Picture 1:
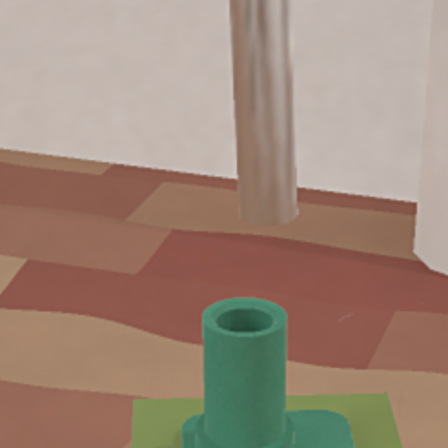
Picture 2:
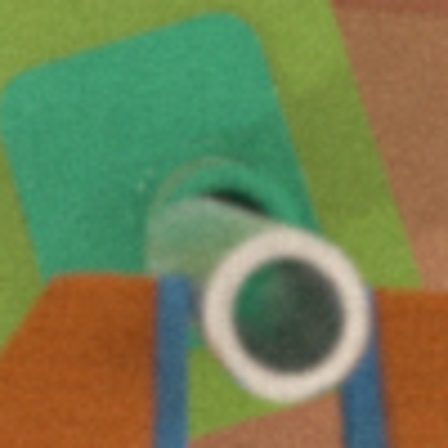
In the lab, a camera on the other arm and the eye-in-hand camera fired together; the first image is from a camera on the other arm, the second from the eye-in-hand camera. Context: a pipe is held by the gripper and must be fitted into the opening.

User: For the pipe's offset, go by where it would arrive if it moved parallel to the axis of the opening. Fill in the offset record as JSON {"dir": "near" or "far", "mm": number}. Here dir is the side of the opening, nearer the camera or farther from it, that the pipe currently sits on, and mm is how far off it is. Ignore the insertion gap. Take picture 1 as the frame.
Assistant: {"dir": "near", "mm": 1.6}
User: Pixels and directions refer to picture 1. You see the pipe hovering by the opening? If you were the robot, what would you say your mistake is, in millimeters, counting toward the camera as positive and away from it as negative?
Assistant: +1.6 mm
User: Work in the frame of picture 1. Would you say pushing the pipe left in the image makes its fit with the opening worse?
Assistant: No
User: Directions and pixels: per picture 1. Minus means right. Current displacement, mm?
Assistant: -4.7 mm
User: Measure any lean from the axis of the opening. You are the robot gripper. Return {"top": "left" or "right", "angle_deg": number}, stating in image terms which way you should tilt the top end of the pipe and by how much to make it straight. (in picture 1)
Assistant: {"top": "right", "angle_deg": 2.5}
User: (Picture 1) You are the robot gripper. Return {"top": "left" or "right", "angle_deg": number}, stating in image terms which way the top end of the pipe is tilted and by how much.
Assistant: {"top": "left", "angle_deg": 2.5}
